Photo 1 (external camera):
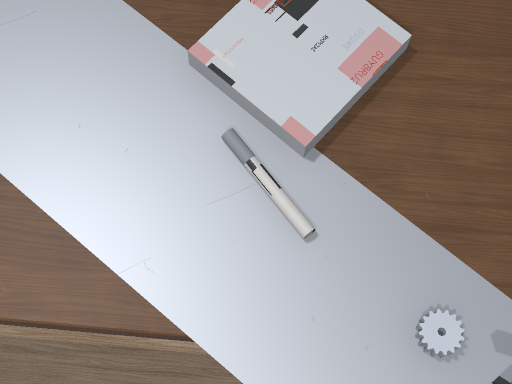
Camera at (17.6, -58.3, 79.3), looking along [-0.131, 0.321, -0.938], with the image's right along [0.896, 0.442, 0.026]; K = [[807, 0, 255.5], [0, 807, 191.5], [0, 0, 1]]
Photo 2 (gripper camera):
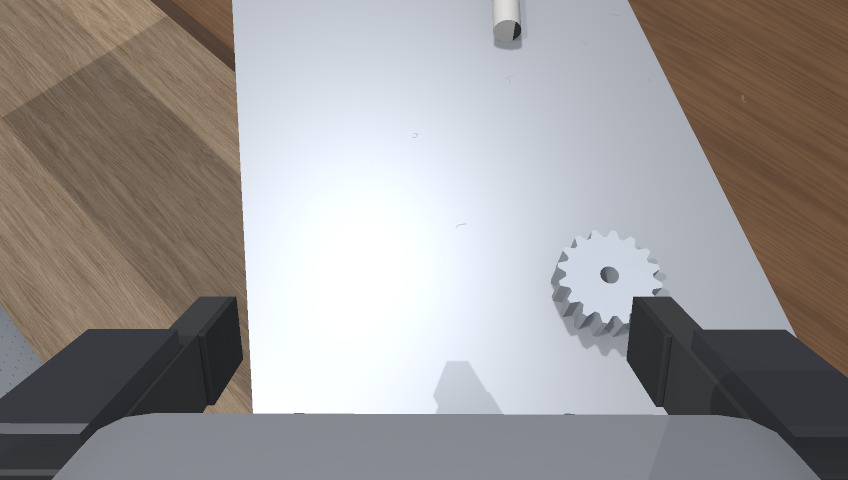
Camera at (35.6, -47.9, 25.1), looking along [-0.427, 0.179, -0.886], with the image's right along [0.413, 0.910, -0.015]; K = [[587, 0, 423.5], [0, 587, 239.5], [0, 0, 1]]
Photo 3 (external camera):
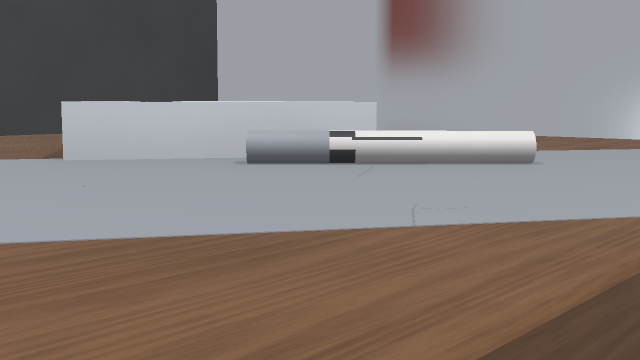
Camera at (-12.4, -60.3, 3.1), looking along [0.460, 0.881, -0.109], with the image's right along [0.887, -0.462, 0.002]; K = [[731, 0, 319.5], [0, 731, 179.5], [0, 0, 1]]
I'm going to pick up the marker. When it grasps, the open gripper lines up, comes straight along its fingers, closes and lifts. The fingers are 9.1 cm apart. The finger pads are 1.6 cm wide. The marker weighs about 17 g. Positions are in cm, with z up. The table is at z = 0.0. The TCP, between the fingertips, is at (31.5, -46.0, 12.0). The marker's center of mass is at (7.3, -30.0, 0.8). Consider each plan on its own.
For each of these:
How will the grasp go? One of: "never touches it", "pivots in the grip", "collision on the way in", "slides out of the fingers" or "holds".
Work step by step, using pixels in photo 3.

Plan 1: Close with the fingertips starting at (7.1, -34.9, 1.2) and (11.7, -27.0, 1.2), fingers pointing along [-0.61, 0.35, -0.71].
Open fingertips: (448, 144) and (427, 134)
Their height above the table: 1.2 cm
Way in: clear.
The fingers overlap it by 1.4 cm from their tips.
Width at the pads: 1.5 cm
Once gripped, the pads press on it about 5° from head-on.
Weight: about 17 g
Center of mass: (389, 146)
The pads can hold that.
Answer: holds

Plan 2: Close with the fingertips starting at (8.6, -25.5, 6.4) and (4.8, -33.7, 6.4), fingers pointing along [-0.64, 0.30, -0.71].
Open fingertips: (366, 39) and (390, 21)
Their height above the table: 6.4 cm
Way in: clear.
Between the pads: nothing. They close 6.0 cm short of it.
Answer: never touches it

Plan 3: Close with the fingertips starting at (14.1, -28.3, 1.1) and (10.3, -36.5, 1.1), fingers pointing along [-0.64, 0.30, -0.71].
Open fingertips: (476, 137) and (531, 147)
Their height above the table: 1.1 cm
Way in: clear.
The fingers overlap it by 1.5 cm from their tips.
Width at the pads: 1.5 cm
Once gripped, the pads press on it head-on.
Weight: about 17 g
Center of mass: (389, 146)
The pads can hold that.
Answer: holds
